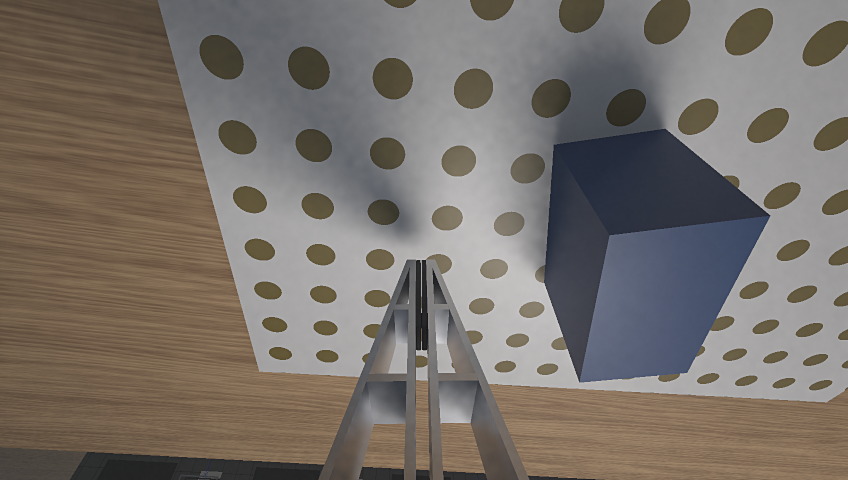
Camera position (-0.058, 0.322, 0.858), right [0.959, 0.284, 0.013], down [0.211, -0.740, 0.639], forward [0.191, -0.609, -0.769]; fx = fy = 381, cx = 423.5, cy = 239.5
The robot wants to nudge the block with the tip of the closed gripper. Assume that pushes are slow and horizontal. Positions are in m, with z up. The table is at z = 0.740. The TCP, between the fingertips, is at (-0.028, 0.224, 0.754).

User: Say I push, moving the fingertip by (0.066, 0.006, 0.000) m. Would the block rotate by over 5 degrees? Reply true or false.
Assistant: true
